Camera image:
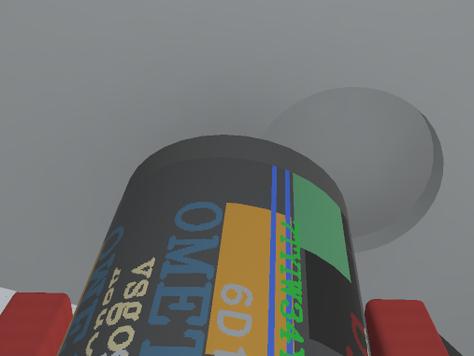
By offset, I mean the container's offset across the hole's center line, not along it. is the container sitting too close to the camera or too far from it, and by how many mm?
too close to the camera, 6 mm
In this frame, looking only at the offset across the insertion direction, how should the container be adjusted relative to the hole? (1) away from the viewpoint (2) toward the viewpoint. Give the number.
1
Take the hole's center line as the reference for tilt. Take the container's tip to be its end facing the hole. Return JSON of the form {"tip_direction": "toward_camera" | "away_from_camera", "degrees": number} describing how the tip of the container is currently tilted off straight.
{"tip_direction": "toward_camera", "degrees": 13}
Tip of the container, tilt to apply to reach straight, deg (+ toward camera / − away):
-13°
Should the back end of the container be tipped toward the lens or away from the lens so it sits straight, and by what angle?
Toward the lens, 13°
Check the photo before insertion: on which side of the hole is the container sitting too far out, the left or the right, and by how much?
The left, 24 mm
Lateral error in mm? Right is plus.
-24 mm
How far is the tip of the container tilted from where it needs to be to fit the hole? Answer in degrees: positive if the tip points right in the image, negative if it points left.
+7°
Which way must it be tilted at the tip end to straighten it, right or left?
left
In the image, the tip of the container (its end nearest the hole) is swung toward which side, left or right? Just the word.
right
